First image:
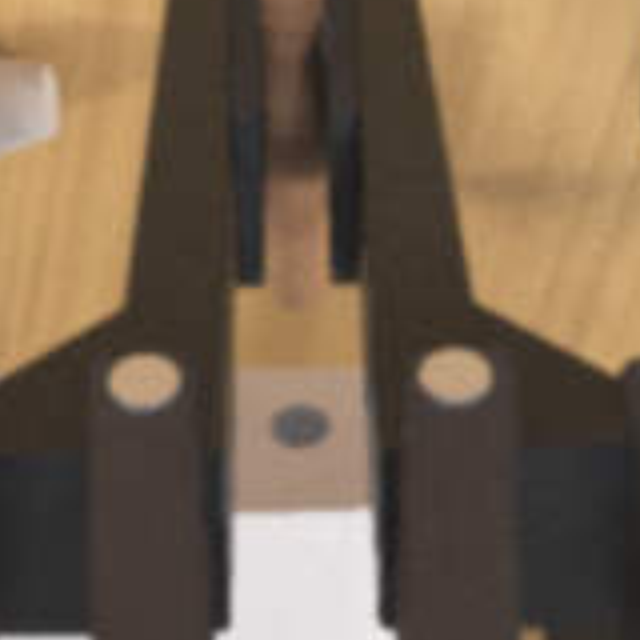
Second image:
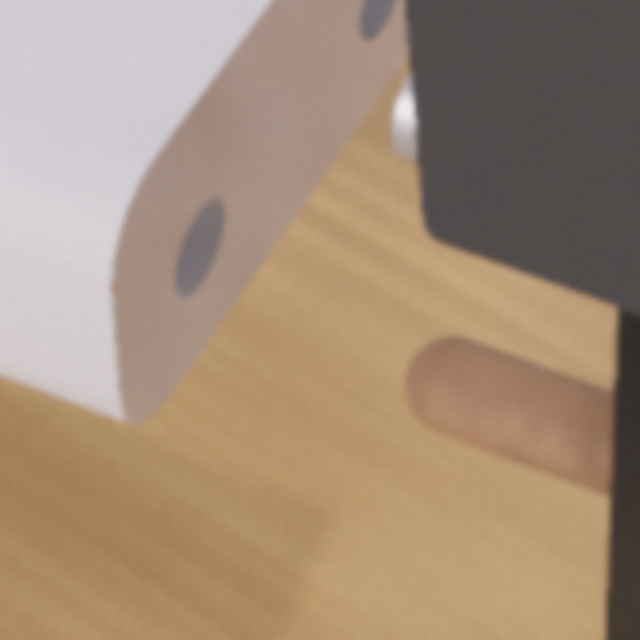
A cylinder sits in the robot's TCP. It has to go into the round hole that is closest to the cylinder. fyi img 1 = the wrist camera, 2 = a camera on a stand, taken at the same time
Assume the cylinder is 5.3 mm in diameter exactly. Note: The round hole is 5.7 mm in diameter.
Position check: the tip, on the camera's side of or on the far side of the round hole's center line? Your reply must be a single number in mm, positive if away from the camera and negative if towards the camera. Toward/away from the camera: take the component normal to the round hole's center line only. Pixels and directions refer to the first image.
4

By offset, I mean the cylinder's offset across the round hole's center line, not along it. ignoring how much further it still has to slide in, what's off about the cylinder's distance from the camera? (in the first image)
it's too far

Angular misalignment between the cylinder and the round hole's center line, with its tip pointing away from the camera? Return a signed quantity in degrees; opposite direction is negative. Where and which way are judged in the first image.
0
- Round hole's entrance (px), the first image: (299, 426)
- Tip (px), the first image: (297, 303)
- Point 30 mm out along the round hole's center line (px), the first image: (294, 180)
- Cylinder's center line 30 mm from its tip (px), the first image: (292, 37)
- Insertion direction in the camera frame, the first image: [0.03, 0.78, 0.63]
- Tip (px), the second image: (409, 369)
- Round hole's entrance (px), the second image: (200, 248)
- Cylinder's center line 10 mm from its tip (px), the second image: (580, 432)
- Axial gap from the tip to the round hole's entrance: 12 mm
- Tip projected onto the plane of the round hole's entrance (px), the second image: (202, 293)
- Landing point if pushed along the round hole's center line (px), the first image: (299, 399)

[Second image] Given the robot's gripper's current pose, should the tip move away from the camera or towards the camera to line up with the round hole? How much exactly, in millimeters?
Towards, 3 mm

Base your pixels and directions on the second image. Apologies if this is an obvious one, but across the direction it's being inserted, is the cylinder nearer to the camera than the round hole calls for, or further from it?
further
